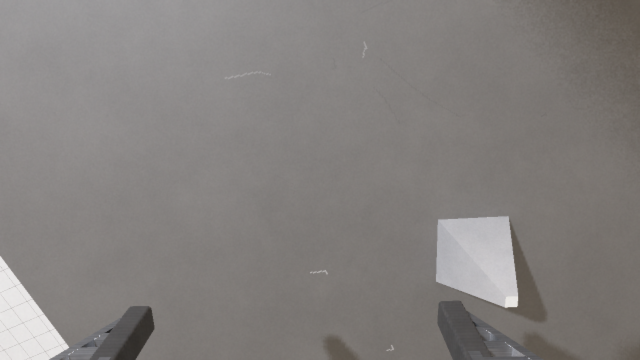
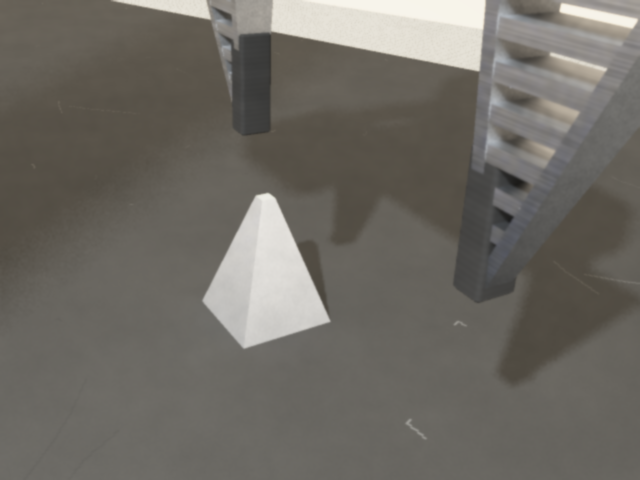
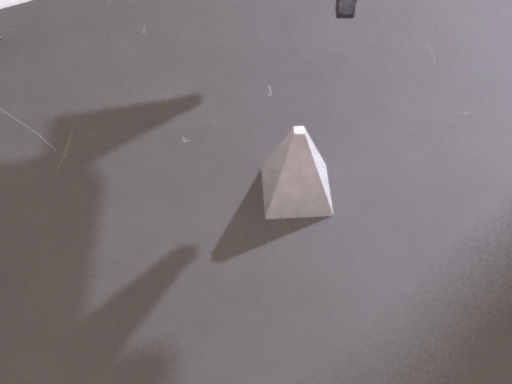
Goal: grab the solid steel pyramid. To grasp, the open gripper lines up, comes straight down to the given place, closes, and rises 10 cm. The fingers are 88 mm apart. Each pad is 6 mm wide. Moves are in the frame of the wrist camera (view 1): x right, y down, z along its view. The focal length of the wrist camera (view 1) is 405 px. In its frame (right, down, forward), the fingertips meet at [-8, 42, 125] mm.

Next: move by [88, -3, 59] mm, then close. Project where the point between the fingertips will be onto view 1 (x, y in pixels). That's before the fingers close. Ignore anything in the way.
[496, 264]

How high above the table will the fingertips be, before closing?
29 mm

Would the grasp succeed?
Yes

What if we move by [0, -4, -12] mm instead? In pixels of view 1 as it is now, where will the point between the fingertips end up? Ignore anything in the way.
[292, 315]

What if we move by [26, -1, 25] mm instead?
[367, 289]

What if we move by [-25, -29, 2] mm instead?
[215, 220]
